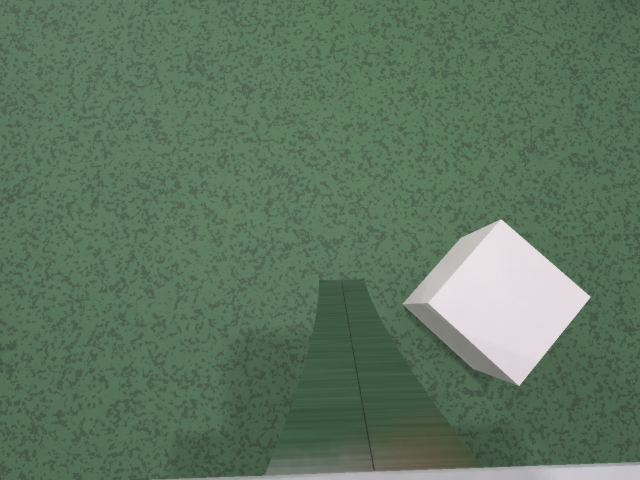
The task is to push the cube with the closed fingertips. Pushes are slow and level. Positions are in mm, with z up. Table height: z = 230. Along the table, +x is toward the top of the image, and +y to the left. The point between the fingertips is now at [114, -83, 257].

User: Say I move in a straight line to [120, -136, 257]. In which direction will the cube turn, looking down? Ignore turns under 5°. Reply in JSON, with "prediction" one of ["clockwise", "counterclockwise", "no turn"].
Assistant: {"prediction": "clockwise"}

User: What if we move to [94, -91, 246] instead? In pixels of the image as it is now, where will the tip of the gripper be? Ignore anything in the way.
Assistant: [363, 348]
